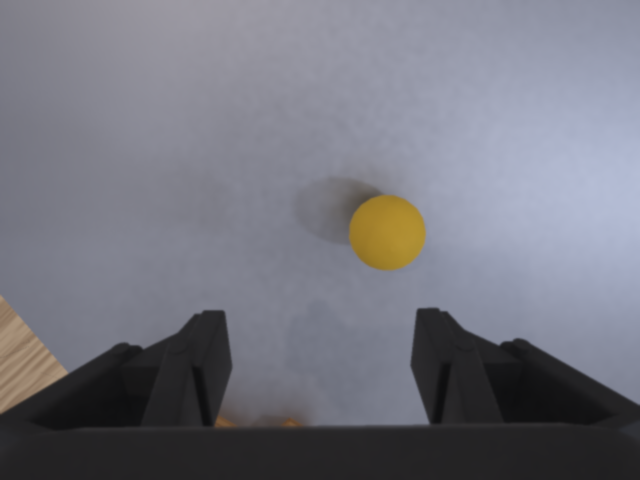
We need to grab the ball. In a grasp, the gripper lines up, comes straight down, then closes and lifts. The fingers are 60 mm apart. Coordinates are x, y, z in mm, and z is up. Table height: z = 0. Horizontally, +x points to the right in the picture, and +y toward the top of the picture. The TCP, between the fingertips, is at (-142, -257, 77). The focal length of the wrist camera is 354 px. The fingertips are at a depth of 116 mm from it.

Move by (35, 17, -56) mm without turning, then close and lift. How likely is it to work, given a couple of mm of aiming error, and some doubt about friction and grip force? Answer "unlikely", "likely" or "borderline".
borderline
